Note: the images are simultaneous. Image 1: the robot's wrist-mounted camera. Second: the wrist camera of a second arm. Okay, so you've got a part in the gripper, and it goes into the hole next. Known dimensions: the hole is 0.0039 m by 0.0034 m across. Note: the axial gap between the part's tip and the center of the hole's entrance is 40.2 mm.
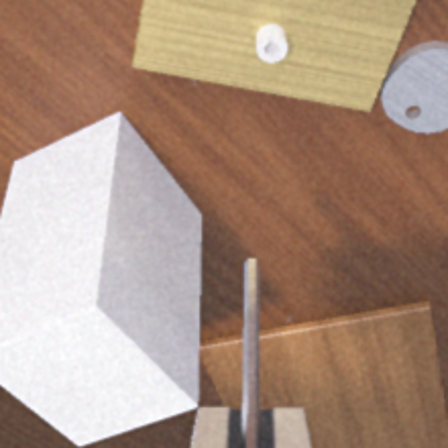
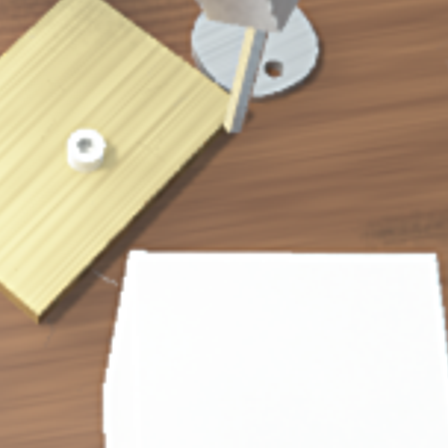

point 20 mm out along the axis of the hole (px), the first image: (276, 103)
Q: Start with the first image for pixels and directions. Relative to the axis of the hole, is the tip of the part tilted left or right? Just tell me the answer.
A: right
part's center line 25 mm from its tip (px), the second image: (255, 38)
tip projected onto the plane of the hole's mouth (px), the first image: (247, 142)
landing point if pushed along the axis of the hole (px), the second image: (200, 230)
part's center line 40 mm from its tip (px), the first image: (251, 422)
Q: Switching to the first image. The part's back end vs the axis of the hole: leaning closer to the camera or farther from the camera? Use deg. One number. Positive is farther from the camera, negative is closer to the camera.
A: -1
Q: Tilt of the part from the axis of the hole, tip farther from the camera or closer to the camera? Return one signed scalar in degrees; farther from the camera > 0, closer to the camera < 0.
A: +1
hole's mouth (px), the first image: (272, 49)
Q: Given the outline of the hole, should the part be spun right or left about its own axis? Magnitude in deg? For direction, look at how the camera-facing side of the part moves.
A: Hard to tell from this view: somewhere between 16 degrees left and 23 degrees right. I'd look again from closer, or from another side.
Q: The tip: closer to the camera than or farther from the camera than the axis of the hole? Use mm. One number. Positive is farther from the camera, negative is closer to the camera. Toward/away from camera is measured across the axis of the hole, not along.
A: +25.5
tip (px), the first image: (252, 262)
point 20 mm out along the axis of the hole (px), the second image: (90, 91)
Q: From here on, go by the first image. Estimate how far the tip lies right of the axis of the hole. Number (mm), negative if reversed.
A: -6.8
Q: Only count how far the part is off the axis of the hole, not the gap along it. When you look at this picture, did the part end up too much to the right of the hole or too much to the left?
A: left
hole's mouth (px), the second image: (86, 145)
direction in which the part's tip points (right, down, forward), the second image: [0.08, 0.39, 0.92]
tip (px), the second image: (233, 124)
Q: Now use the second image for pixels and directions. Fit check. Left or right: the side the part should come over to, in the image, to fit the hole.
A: Left
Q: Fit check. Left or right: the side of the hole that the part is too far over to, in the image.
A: Right
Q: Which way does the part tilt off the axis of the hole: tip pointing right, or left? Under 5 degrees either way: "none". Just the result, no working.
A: none
